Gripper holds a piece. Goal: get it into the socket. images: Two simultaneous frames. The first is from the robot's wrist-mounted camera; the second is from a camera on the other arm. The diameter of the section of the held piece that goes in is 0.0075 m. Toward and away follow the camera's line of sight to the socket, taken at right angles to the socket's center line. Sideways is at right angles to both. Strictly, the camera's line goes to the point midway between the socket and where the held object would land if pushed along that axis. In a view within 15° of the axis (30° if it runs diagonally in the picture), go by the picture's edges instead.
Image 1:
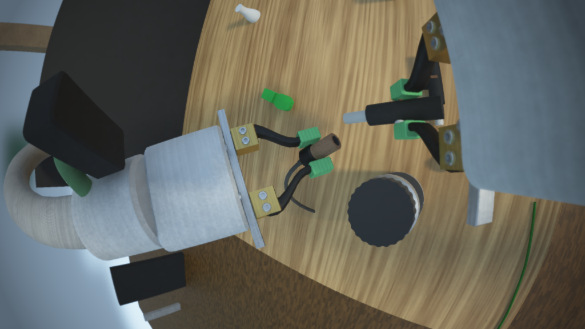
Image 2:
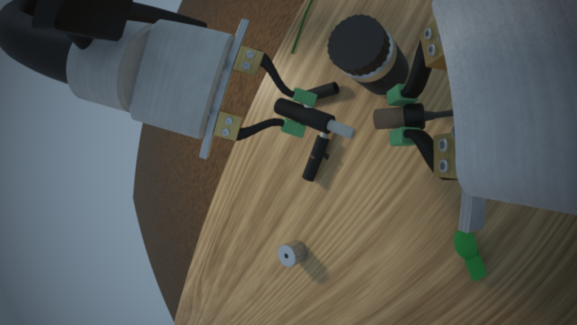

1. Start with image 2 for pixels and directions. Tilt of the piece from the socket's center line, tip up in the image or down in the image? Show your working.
Tip at (353, 134)
50 mm back along its center line: (293, 110)
If it were straight, that would be at (290, 138)
The difference has a component of 27.3 px up in the image
At about 1.34 px/mm, that's 27.3 / 1.34 = 20.4 mm
Its tail end leans asin(20.4 / 50) = 24° that way, so its tip points down in the image
=> down
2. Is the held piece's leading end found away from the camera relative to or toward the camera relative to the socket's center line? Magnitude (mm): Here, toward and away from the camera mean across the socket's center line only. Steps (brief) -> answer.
Image 2: tip at (353, 134), socket at (375, 119)
Image 1: tip at (345, 118), socket at (335, 140)
Let g be the gap along the axis, d the offset away from image 2's camera, and s the offset downward in image 2
s ≈ 8.2 mm
In image 2 it looks 15.0 mm out along the axis: 0.96 g - 0.27 d + 0.01 s = 15.0
In image 1 it looks 13.1 mm out along the axis: 0.91 g + 0.38 d + 0.2 s = 13.1
Solving: g = 14.4 mm, d = -4.2 mm
=> toward, 4.2 mm
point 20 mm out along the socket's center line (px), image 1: (359, 126)
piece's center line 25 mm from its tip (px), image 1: (379, 114)
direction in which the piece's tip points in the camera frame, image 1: [-0.73, 0.01, 0.68]
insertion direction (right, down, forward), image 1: [-0.68, 0.42, 0.61]
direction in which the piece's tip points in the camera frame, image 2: [0.74, 0.41, -0.54]
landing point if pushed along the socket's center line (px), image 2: (375, 132)
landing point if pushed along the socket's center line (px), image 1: (329, 129)
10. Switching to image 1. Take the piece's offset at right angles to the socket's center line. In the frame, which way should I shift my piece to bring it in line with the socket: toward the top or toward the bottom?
bottom
